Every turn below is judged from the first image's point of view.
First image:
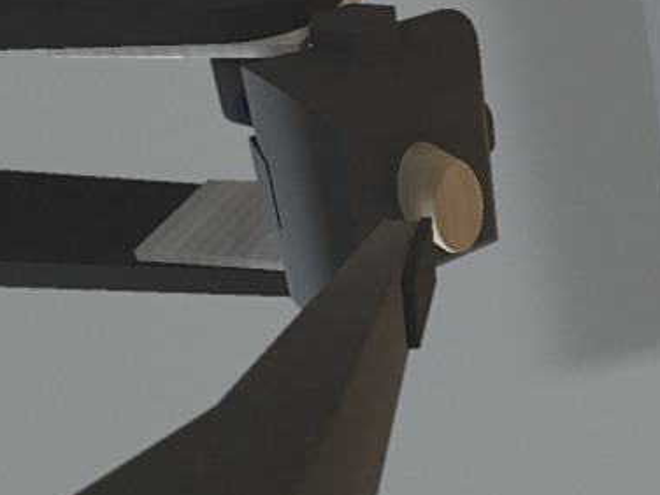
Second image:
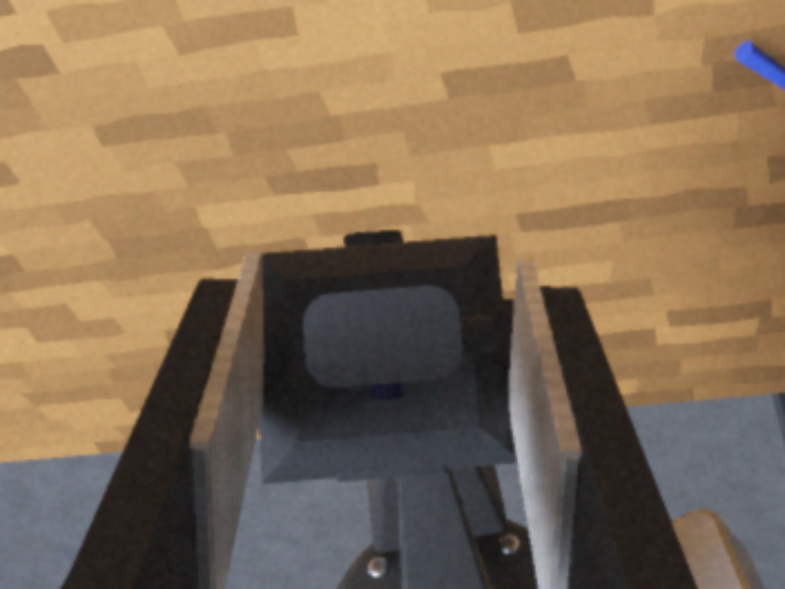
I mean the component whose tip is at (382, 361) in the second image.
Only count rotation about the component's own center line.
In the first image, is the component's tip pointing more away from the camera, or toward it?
toward

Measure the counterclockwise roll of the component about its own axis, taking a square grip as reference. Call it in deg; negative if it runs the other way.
-5.9
